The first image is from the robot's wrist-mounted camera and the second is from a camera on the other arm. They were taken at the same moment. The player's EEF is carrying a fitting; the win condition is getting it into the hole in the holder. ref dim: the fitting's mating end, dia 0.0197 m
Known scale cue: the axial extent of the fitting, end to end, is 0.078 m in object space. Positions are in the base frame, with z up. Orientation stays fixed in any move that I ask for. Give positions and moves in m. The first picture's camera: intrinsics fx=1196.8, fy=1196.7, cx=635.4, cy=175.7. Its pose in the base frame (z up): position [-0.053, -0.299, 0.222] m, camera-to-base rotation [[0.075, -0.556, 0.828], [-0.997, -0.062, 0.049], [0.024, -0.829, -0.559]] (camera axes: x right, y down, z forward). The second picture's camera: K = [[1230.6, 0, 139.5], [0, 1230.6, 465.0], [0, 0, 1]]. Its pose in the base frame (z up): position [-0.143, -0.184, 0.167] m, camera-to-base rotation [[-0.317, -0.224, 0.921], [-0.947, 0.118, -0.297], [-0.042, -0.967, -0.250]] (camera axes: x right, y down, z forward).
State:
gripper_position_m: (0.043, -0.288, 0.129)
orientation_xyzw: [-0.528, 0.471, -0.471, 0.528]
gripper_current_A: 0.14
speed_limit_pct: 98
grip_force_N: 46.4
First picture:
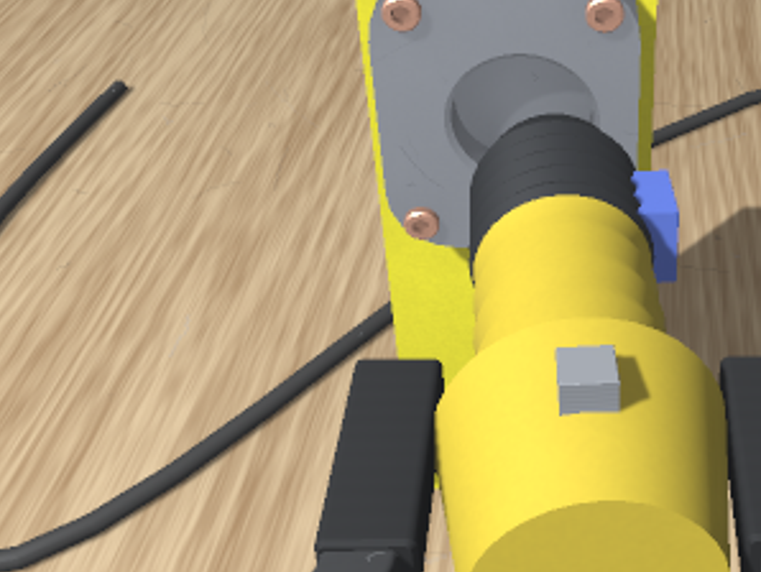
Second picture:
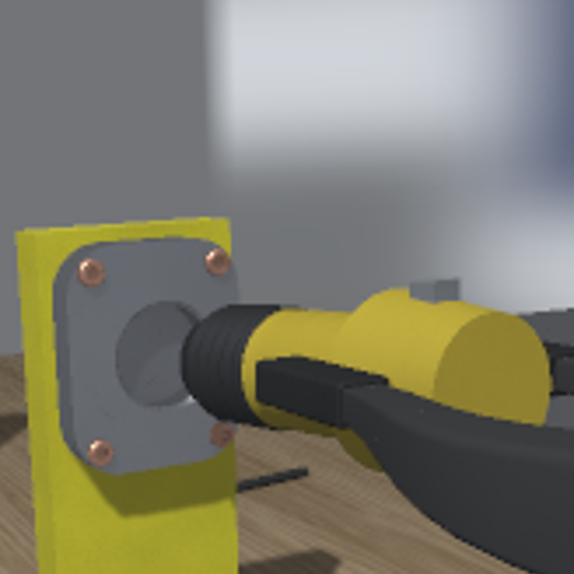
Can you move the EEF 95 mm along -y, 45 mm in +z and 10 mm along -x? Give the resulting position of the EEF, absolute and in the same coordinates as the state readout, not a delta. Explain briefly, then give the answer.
Now at (0.043, -0.288, 0.129)
Move by (-0.010, -0.095, 0.045)
x: 0.043 - 0.010 = 0.033
y: -0.288 - 0.095 = -0.383
z: 0.129 + 0.045 = 0.174
=> (0.033, -0.383, 0.174)

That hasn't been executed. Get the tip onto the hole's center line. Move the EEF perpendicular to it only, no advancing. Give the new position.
(0.042, -0.283, 0.129)
